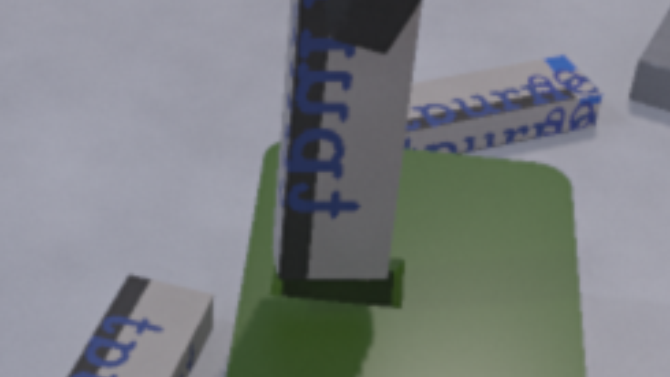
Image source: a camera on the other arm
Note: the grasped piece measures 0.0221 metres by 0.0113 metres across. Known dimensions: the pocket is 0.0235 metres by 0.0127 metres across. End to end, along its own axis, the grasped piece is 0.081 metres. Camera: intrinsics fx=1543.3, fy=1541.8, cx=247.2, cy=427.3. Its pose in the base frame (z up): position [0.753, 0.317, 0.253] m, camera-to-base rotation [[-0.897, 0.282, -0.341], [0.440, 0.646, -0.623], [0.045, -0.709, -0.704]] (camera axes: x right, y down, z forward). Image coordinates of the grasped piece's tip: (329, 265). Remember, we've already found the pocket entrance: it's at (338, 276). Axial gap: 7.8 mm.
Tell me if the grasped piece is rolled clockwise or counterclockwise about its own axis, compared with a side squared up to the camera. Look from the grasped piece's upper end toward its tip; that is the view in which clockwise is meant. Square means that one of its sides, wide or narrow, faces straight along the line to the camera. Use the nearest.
Counterclockwise

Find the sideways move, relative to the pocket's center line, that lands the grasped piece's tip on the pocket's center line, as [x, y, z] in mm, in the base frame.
[-5.3, -4.2, 0.0]

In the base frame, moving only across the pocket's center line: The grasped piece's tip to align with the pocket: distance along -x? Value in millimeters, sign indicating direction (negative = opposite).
5.3

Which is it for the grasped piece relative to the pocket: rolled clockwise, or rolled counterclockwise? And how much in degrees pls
Counterclockwise, 10.8°

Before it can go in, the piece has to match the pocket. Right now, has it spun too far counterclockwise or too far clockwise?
counterclockwise

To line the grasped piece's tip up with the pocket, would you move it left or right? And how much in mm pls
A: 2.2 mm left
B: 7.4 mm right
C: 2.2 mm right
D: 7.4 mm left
C

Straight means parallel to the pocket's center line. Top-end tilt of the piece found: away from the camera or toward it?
The top end is tilted 5.4° away from the camera.

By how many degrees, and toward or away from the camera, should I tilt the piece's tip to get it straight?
5.4 degrees, away from the camera.

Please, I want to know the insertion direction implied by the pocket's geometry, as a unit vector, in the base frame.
[0.00, 0.00, -1.00]

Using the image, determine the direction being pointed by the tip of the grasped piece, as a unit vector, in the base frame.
[0.05, 0.08, -1.00]

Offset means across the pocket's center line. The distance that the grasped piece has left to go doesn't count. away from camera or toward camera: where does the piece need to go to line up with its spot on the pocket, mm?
away from camera, 6.4 mm

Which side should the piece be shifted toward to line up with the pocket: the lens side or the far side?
the far side
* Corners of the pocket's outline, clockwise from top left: (285, 252), (395, 263), (392, 301), (280, 290)
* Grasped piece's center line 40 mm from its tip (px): (346, 87)
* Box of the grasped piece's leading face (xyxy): [275, 252, 383, 279]
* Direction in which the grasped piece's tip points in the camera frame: [-0.05, 0.77, 0.63]
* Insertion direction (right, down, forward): [-0.05, 0.71, 0.70]
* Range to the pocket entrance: 32.7 cm
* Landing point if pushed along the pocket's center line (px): (325, 295)
